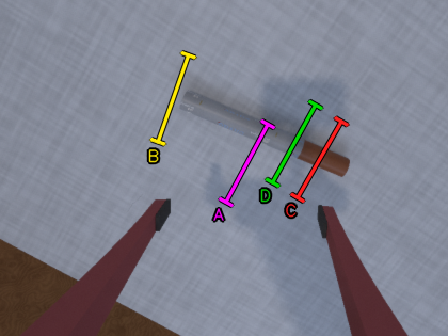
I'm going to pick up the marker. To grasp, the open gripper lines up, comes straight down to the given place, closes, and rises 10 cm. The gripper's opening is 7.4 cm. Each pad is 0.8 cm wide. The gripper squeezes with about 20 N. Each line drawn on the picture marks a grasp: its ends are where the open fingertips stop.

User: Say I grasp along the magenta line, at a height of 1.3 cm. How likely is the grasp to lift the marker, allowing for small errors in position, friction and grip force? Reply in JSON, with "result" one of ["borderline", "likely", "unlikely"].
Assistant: {"result": "unlikely"}
